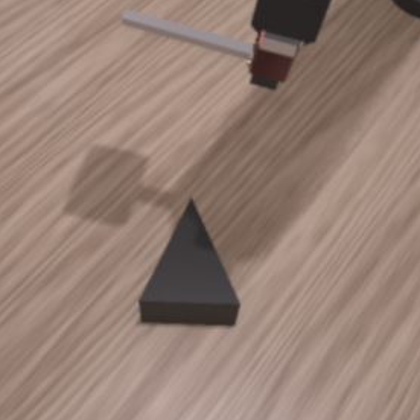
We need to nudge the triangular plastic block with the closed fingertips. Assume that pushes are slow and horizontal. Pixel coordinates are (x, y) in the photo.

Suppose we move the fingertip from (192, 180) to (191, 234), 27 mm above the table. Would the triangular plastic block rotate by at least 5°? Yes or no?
No
